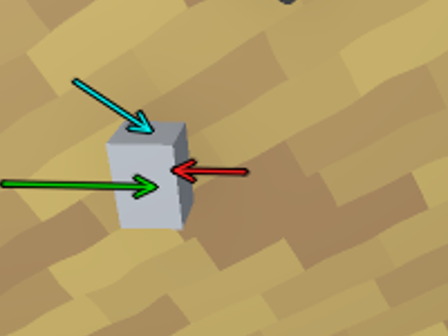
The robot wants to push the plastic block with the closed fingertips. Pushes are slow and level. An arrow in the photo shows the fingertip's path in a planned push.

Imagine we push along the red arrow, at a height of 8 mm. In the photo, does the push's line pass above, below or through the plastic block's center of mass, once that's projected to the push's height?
Through it

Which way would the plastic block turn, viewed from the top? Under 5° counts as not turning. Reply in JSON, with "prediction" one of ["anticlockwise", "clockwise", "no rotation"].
{"prediction": "no rotation"}
